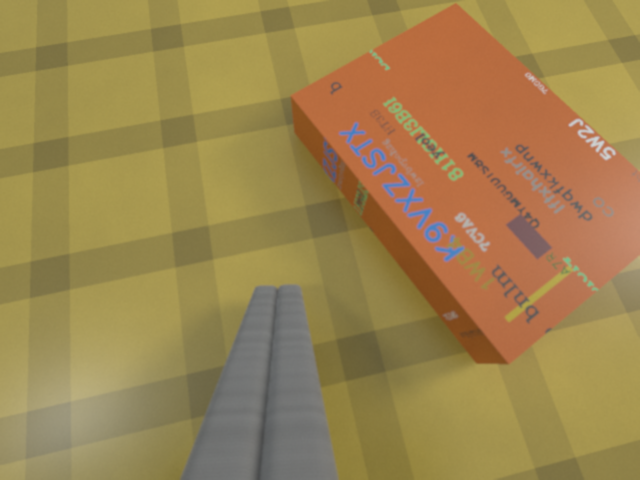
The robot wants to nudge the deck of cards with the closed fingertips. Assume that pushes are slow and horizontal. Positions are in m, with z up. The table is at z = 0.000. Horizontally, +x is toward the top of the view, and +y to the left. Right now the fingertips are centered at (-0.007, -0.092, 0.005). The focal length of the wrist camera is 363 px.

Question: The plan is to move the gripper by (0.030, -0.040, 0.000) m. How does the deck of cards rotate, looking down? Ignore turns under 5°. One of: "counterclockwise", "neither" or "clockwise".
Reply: neither
